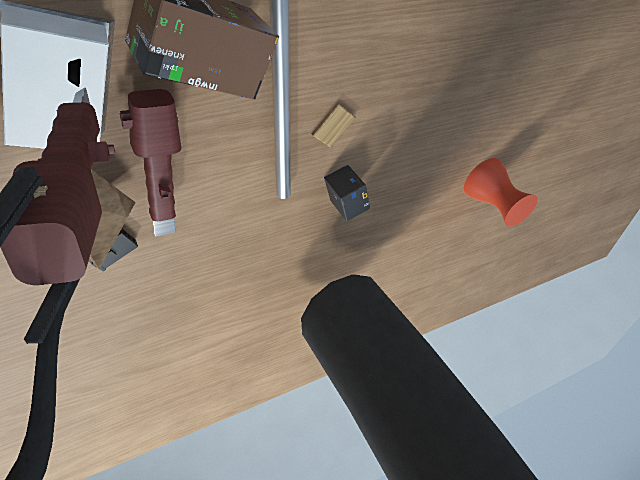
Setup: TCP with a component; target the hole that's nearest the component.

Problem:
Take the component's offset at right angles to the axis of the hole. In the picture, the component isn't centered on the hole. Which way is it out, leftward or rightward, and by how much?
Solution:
Rightward, 2.8 mm
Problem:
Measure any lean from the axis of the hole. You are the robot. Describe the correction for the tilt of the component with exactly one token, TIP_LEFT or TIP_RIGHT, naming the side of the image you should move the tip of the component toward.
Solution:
TIP_LEFT
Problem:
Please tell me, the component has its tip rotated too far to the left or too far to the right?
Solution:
Too far to the right.
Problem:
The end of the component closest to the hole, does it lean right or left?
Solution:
It leans right.
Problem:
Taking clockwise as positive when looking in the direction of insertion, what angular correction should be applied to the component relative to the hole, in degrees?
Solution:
16°
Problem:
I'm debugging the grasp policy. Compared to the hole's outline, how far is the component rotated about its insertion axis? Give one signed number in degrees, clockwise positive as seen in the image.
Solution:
-16°
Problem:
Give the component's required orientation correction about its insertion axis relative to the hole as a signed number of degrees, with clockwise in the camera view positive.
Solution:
16°
